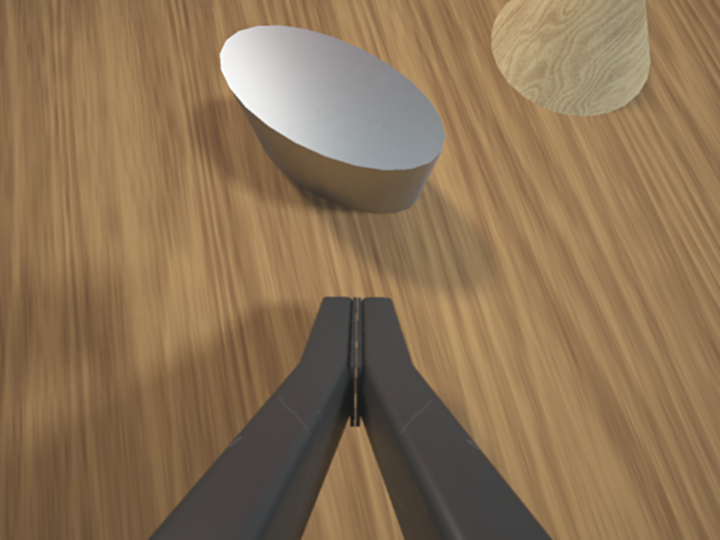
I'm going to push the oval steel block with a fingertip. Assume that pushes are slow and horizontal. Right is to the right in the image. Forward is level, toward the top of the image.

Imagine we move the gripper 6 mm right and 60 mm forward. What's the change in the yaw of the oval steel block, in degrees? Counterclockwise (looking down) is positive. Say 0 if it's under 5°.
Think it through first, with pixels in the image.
The push goes from (356, 324) to (373, 154).
In the image, it goes mostly up.
The center of mass is at (334, 130). Projected to the push's height, it's at (331, 108).
The push's line passes right of the center of mass.
Pushing up, right of the center of mass, turns it counterclockwise.
Answer: 15
